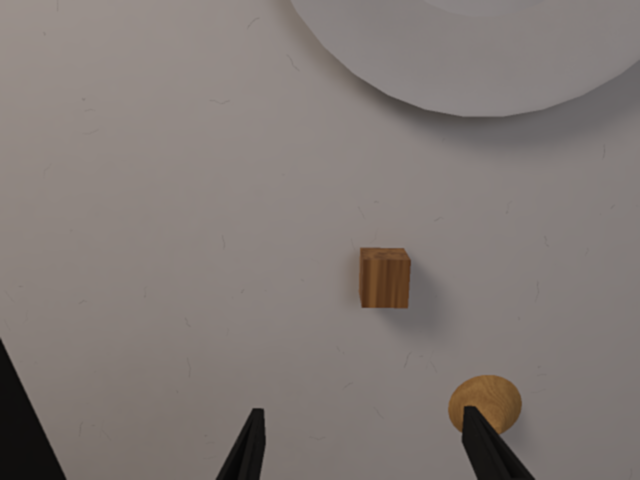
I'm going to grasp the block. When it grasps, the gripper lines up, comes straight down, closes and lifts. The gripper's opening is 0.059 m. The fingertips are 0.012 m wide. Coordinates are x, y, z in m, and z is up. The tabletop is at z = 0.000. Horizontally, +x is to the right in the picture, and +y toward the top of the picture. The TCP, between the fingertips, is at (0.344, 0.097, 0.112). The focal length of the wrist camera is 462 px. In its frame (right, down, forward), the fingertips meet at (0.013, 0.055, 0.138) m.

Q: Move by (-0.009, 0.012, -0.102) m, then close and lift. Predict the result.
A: A finger hits the block on the way in.
